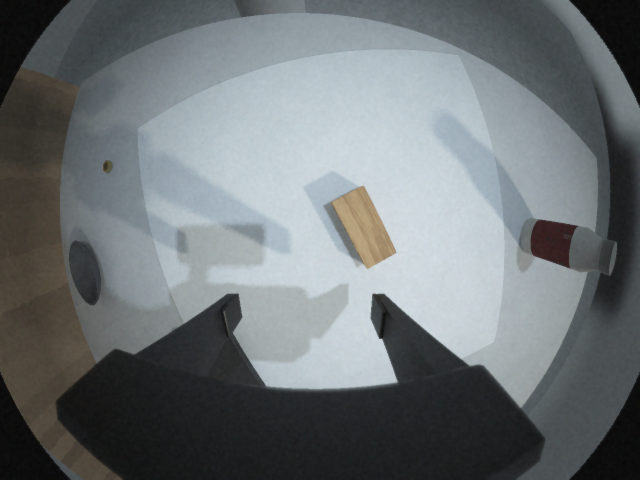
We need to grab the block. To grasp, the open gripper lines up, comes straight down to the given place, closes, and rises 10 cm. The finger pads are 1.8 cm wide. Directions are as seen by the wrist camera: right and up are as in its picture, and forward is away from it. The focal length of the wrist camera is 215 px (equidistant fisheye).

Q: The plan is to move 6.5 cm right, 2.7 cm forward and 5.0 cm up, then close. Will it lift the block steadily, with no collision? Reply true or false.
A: true

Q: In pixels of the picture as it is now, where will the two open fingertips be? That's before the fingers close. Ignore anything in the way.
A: [339, 230] and [440, 230]
